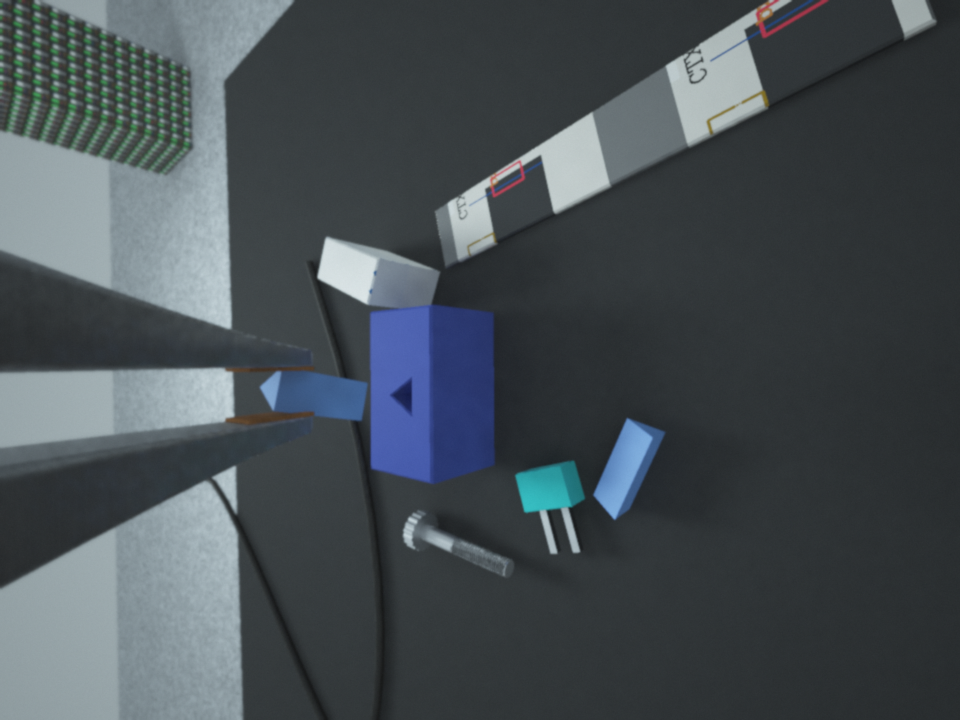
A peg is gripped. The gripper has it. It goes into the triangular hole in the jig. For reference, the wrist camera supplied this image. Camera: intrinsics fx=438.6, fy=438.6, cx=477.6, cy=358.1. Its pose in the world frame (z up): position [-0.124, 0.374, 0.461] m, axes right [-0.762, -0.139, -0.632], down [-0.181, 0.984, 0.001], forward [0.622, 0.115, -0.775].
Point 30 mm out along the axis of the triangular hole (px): (319, 403)
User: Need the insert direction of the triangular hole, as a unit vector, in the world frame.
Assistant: [0.00, 0.00, -1.00]
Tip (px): (357, 401)
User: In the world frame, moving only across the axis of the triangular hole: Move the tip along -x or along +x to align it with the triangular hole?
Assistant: +x
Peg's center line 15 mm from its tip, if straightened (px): (309, 405)
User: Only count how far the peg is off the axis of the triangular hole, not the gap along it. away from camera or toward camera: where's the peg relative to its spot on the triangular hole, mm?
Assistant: toward camera, 1.3 mm
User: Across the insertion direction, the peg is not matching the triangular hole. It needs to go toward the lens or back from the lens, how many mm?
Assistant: Back from the lens, 1.3 mm.
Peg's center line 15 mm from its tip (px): (310, 393)
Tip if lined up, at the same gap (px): (355, 400)
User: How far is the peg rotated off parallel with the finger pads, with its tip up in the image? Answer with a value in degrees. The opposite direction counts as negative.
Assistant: -11
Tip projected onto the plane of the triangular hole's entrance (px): (407, 396)
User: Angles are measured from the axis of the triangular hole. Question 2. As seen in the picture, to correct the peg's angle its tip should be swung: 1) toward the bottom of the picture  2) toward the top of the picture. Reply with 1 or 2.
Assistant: 2
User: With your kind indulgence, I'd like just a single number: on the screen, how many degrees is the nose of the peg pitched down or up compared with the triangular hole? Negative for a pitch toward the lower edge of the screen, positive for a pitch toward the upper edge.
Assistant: -11°
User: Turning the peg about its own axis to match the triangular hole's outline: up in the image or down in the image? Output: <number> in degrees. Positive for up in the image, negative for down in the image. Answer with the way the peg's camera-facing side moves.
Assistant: 0
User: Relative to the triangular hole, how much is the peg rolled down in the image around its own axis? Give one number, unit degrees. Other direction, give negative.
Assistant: 0
